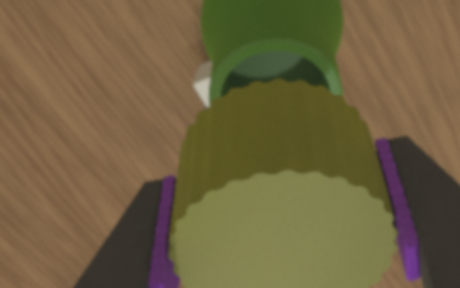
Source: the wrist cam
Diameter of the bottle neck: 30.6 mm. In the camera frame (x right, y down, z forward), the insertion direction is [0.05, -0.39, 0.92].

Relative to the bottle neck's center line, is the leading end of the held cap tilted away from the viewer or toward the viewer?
toward
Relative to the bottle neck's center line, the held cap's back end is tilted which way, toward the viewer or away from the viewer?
away
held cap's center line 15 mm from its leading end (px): (281, 214)
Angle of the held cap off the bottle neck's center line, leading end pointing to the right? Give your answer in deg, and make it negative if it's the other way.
-1
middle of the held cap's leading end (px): (277, 160)
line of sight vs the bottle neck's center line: 33 degrees
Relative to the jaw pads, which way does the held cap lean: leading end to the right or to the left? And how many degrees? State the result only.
0 degrees
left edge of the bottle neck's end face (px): (211, 102)
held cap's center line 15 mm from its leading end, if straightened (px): (278, 212)
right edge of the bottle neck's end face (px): (340, 96)
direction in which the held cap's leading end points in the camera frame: [0.03, -0.42, 0.91]
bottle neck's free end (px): (275, 99)
